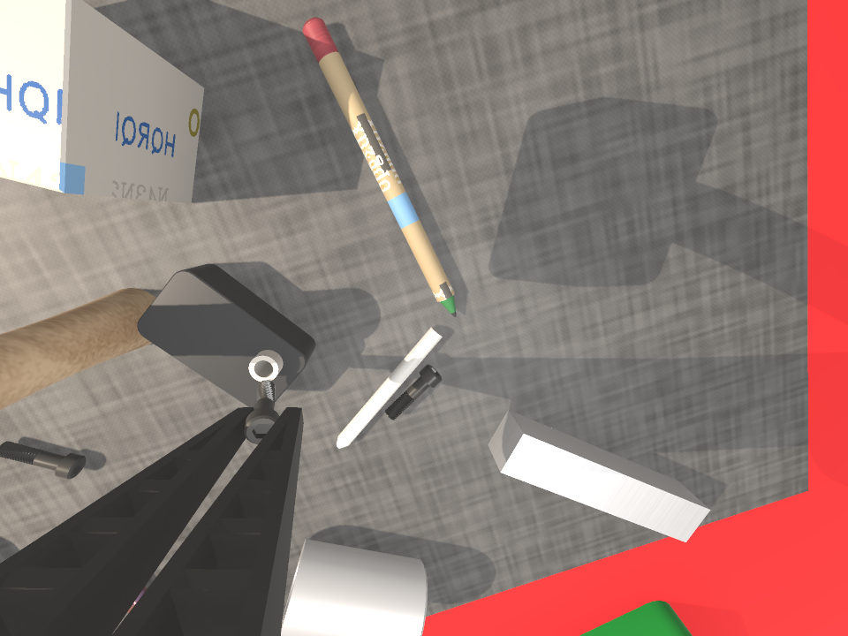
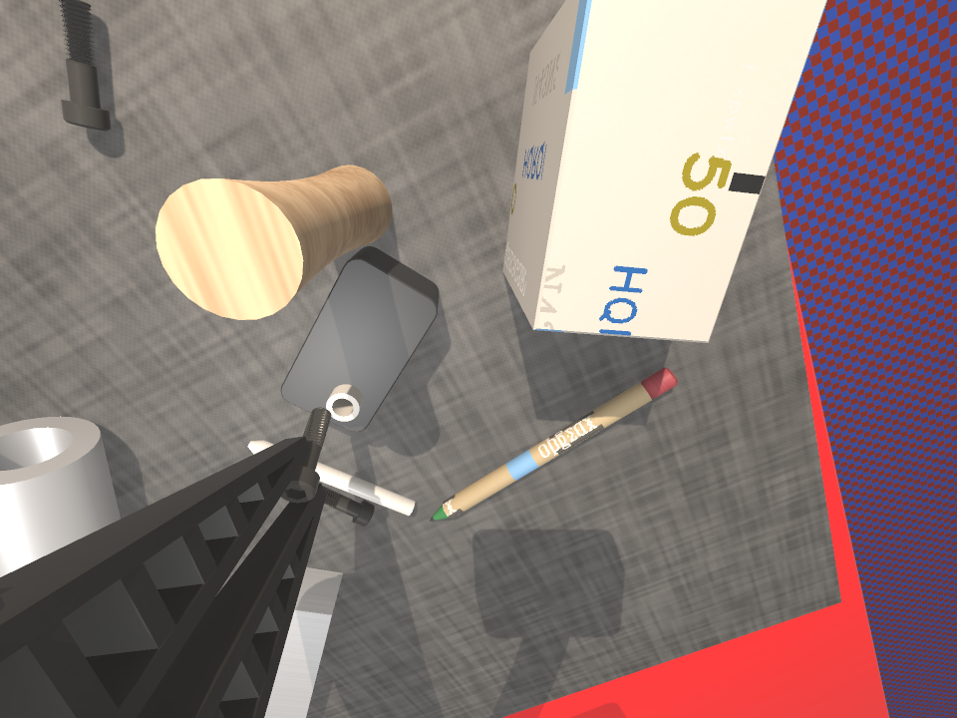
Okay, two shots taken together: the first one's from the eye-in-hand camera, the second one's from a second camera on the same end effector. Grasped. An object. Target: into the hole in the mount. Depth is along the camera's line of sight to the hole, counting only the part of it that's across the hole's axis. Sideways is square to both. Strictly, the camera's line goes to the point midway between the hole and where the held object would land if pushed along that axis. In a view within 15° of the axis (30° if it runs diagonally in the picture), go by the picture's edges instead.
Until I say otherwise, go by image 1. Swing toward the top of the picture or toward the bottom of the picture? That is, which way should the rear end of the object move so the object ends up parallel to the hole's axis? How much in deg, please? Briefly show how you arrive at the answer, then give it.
Tip at [266, 387]
20 mm back along its center line: [263, 417]
If it were straight, that would be at [245, 416]
The difference has a component of 2.4 px toward the bottom of the picture
At about 3.05 px/mm, that's 2.4 / 3.05 = 0.8 mm
Its rear end leans asin(0.8 / 20) = 2° that way, so its tip points toward the top of the picture
Final answer: Up, 2°
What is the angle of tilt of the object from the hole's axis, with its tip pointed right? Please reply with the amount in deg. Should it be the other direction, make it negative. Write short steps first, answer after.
Tip at [266, 387]
20 mm back along its center line: [263, 417]
If it were straight, that would be at [245, 416]
The difference has a component of 17.3 px right
At about 3.51 px/mm, that's 17.3 / 3.51 = 4.9 mm
Its rear end leans asin(4.9 / 20) = 14° that way, so its tip points left
Final answer: -14
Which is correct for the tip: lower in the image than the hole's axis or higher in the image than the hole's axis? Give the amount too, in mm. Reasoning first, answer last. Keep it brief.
Tip at [266, 387], hole at [263, 369]
Gap along the axis ≈ 0.8 mm
Pushed straight in, it lands at [266, 386]
Its miss has a component of 17.5 px toward the bottom of the picture
Scale that way ≈ 2.69 px/mm
Offset = 17.5 / 2.69 = 6.5 mm
Final answer: Lower, 6.5 mm
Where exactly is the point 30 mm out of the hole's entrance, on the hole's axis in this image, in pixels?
[228, 412]
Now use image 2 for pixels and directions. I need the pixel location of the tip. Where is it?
[321, 413]
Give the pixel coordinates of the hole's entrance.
[342, 407]
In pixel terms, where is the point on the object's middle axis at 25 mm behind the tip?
[298, 485]
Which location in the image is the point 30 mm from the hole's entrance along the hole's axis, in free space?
[313, 472]
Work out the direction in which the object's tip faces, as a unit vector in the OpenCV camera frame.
[-0.06, -0.62, 0.78]
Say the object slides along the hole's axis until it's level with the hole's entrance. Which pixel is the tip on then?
[322, 412]
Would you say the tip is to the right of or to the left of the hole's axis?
Left
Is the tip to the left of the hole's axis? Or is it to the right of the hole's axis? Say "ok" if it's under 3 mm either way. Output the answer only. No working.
Left
